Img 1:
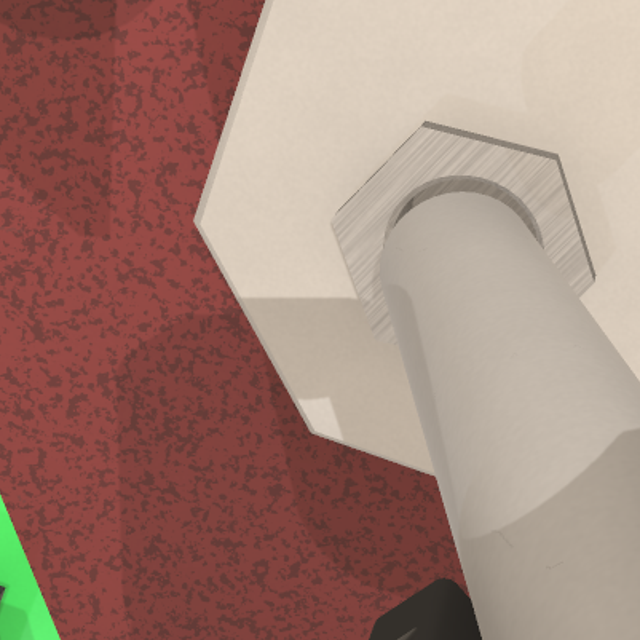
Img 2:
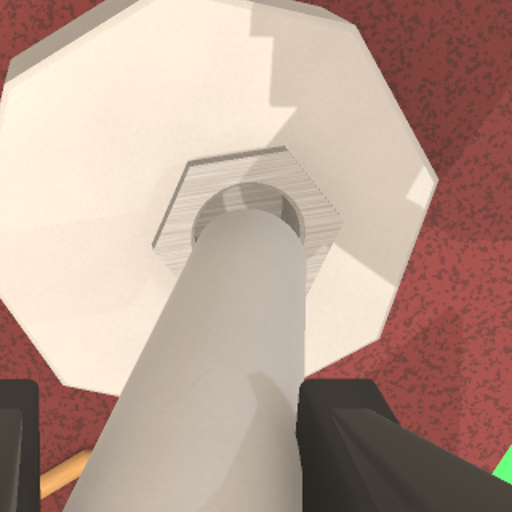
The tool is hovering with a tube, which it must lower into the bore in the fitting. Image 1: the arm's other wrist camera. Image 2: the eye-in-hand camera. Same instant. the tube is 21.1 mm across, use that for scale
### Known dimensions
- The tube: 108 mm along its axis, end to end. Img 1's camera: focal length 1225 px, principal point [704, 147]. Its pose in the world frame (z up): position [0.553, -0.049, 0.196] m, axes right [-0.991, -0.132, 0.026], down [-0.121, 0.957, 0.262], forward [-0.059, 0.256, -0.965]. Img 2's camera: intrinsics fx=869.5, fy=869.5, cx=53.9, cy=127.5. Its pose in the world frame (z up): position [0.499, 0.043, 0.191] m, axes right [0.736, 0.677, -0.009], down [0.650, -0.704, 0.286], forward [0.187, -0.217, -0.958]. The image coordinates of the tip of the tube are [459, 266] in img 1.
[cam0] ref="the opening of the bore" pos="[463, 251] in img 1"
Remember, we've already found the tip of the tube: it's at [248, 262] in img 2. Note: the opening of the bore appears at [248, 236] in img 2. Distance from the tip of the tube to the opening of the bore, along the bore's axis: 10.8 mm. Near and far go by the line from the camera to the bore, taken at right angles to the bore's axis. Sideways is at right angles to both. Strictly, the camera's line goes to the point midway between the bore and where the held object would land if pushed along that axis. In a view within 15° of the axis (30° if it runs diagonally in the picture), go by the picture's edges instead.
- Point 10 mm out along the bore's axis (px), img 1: [452, 276]
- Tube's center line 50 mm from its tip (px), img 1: [535, 421]
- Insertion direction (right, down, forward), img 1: [-0.03, -0.26, 0.96]
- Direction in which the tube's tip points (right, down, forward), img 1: [-0.33, -0.22, 0.92]
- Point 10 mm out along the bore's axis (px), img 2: [258, 257]
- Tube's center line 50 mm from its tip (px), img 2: [224, 362]
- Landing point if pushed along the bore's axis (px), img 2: [238, 239]
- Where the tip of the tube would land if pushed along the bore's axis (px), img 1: [471, 240]

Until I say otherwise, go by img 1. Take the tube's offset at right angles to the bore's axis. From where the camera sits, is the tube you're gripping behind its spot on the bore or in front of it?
In front

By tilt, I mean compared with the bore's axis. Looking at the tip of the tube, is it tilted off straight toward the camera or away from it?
Away

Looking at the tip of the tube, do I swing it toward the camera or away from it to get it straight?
Toward

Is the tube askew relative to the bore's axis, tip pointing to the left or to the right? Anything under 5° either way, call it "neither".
Left

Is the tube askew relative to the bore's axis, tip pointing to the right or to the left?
Left

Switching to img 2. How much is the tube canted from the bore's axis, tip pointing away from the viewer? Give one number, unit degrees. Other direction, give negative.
15

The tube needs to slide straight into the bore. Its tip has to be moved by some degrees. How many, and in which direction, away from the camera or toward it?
15 degrees, toward the camera.
